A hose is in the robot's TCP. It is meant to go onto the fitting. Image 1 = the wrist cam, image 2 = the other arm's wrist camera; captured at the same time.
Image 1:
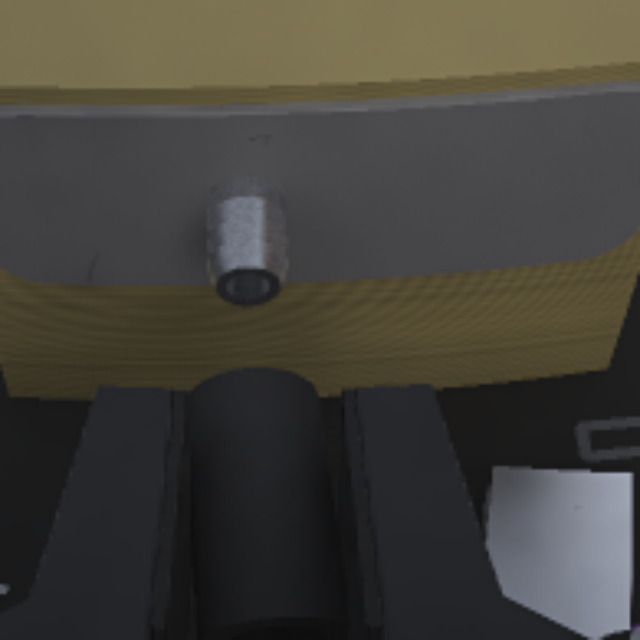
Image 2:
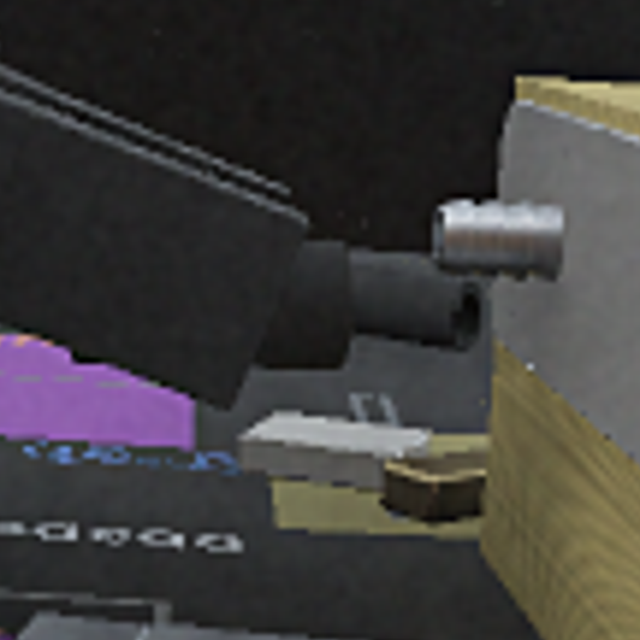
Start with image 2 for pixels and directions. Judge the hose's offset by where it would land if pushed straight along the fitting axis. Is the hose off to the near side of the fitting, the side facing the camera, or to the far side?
far
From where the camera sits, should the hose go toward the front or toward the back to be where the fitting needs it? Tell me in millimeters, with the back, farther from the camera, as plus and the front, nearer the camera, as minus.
-1.3 mm
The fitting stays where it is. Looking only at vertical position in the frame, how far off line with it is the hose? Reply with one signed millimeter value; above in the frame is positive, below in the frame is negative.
-8.6 mm
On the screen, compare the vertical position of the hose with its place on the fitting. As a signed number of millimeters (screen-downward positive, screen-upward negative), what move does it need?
-8.6 mm
